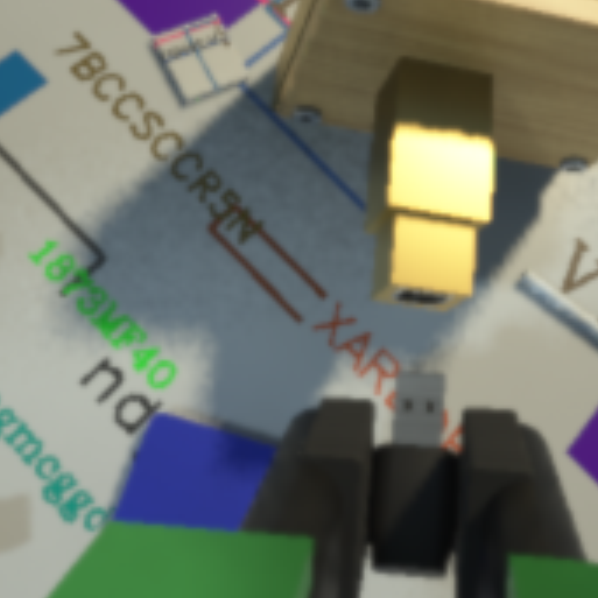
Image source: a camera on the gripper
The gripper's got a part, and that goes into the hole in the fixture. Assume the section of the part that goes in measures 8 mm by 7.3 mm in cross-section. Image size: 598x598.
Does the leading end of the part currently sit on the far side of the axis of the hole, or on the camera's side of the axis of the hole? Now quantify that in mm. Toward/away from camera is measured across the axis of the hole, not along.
Unclear from this view: probably between 5.0 mm to the camera's side and 6.0 mm to the far side. I'd look again from closer, or from another side.
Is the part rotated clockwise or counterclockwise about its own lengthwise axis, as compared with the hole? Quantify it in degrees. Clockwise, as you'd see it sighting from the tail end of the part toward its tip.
Hard to tell from this view: probably between 3° counterclockwise and 37° counterclockwise. I'd look again from closer, or from another side.
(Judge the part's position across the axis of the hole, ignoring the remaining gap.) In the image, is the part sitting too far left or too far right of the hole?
Right
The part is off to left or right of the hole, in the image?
Right
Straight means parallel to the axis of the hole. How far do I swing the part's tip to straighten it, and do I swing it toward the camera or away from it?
9°, toward the camera
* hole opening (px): x=419, y=297
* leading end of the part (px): x=420, y=378
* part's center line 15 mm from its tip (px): x=414, y=472
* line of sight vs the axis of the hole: 76°
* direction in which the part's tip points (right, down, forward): [0.09, -0.83, 0.55]
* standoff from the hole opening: 14.1 mm
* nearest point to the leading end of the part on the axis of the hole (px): x=415, y=380
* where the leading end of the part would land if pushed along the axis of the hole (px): x=425, y=294
